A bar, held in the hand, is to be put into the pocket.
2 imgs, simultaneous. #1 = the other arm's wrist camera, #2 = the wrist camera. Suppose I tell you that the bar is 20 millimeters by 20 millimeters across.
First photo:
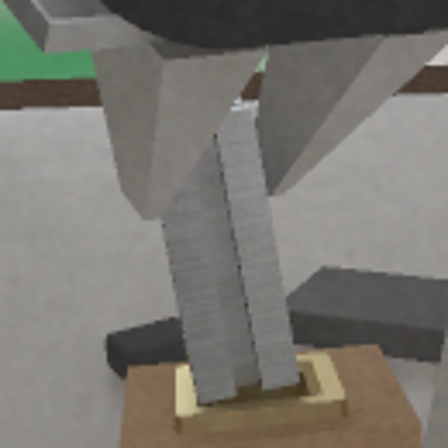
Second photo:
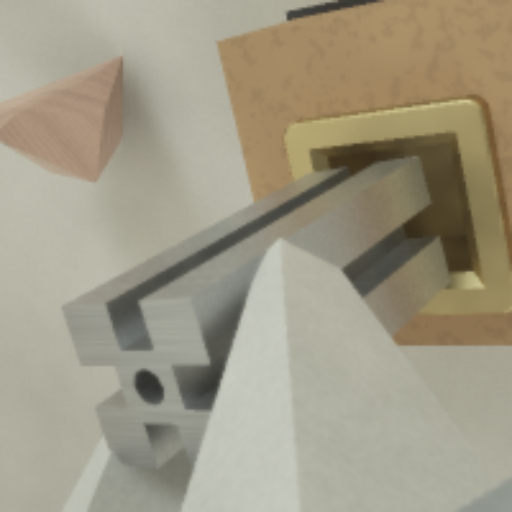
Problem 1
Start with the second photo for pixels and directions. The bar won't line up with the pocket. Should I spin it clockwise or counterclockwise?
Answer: Spin it 4° clockwise.
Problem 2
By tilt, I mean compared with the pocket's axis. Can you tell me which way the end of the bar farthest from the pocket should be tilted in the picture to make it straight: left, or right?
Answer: Right
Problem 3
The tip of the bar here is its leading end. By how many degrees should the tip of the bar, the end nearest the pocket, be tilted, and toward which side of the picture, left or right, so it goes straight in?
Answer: 6° to the left
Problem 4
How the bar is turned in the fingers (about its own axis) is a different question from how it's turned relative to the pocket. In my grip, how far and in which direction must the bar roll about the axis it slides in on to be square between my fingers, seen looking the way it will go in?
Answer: 31° counterclockwise
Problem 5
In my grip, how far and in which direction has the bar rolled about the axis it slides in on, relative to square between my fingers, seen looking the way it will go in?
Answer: 31° clockwise
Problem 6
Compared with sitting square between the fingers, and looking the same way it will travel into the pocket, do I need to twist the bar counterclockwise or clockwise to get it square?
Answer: counterclockwise
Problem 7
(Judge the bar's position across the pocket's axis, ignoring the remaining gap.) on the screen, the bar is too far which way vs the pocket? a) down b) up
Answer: a
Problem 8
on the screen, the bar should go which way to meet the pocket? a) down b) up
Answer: b
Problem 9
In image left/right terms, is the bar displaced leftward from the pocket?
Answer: Yes
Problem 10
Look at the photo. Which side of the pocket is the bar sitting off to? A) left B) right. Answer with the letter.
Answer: A
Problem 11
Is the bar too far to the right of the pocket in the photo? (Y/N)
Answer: N
